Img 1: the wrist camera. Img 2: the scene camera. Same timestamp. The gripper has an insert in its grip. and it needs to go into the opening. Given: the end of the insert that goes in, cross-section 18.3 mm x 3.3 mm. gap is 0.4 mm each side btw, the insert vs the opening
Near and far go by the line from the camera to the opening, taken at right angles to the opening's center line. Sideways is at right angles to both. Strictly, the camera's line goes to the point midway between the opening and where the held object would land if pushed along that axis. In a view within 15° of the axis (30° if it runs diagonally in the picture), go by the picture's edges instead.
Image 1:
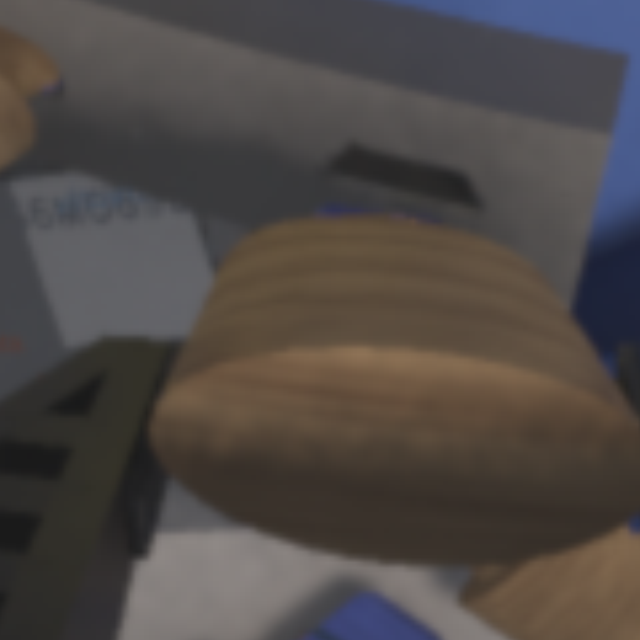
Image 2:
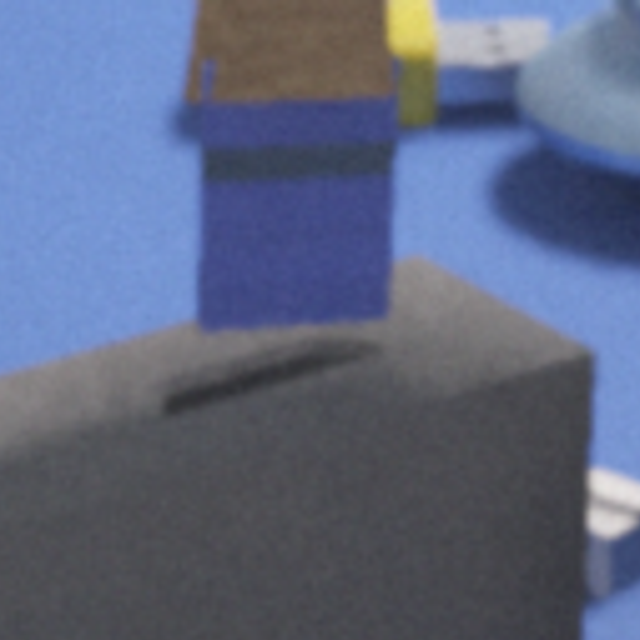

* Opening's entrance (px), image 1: (402, 177)
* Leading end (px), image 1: (381, 224)
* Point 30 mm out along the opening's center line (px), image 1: (337, 277)
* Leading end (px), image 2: (282, 324)
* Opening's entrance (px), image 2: (255, 371)
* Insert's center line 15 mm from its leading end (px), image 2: (288, 121)
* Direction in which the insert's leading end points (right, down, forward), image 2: [0.00, 0.96, 0.28]
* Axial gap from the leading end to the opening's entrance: 5.5 mm
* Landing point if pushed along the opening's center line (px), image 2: (282, 391)
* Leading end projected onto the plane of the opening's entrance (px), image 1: (392, 207)
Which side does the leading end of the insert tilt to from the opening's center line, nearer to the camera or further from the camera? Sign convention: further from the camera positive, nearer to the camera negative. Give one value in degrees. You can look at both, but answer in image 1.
17
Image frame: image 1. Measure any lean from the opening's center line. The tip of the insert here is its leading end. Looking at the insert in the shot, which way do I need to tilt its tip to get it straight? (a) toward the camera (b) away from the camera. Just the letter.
a
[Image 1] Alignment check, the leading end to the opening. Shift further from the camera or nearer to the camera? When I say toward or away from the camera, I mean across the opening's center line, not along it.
Nearer
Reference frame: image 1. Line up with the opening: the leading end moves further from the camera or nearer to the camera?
Nearer
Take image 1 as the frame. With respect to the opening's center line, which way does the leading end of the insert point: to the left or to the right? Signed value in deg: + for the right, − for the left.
-6
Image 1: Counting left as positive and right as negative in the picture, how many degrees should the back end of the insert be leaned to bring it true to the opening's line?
6°
